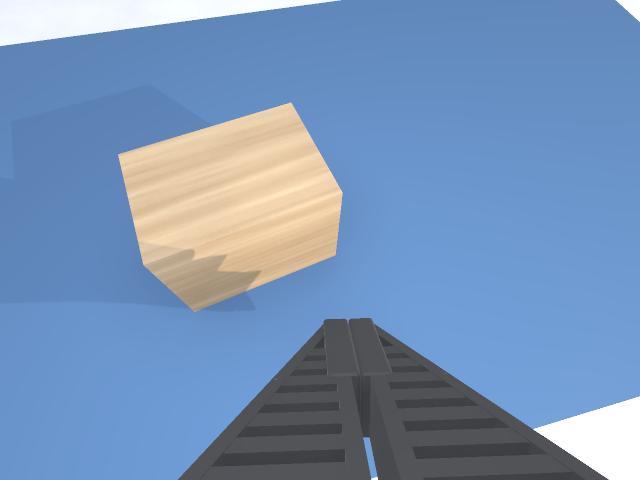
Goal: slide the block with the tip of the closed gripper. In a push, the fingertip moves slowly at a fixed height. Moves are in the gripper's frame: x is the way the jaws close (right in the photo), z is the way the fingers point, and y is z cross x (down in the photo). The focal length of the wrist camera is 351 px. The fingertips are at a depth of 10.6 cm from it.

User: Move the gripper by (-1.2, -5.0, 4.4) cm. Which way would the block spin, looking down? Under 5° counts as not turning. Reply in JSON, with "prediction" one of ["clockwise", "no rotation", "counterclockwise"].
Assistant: {"prediction": "counterclockwise"}
